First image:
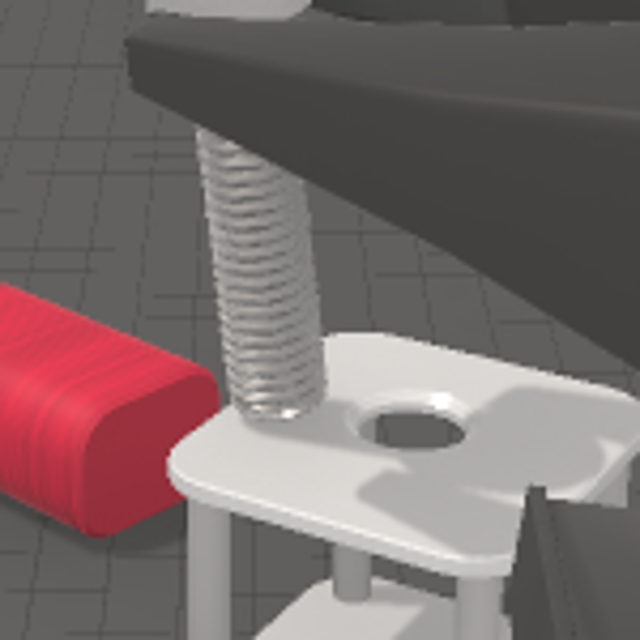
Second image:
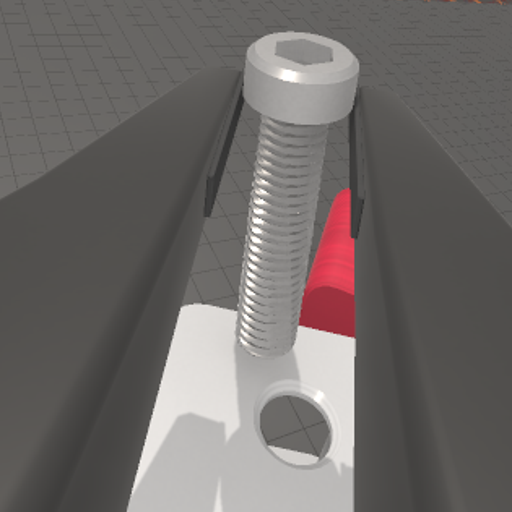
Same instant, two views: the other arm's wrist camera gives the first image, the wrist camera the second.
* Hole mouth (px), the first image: (411, 418)

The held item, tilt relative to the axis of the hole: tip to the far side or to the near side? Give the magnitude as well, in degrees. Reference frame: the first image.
6° to the far side

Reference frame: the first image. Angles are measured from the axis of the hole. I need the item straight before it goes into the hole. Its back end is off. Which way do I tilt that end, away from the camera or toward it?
Away from the camera.
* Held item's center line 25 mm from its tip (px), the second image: (280, 226)
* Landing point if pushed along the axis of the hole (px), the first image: (278, 415)
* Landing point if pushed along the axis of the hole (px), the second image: (262, 344)
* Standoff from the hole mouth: 3 mm
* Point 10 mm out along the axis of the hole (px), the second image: (313, 381)

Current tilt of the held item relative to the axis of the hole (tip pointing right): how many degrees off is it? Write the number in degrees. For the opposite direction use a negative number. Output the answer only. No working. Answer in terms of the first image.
+6
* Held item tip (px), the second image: (265, 334)
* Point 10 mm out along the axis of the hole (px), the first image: (413, 341)
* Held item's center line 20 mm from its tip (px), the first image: (261, 247)
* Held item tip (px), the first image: (278, 395)
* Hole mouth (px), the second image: (298, 421)
